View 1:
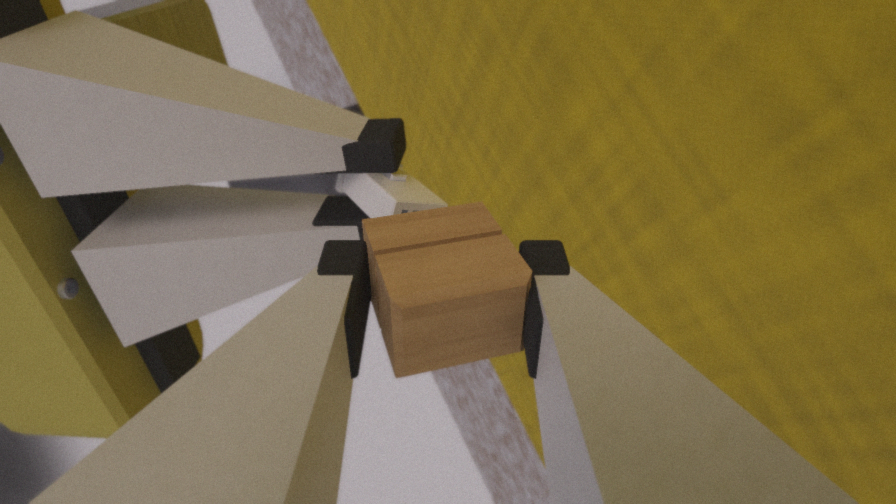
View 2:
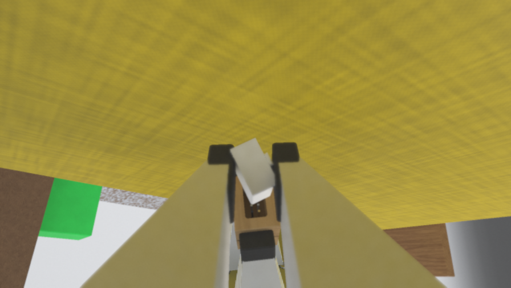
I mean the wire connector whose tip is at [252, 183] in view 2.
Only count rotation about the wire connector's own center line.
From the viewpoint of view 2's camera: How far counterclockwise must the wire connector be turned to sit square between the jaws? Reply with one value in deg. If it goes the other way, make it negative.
-24

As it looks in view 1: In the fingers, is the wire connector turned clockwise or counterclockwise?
clockwise

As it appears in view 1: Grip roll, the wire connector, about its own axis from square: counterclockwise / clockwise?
clockwise

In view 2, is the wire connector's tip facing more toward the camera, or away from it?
away

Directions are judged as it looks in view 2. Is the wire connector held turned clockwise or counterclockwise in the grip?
counterclockwise
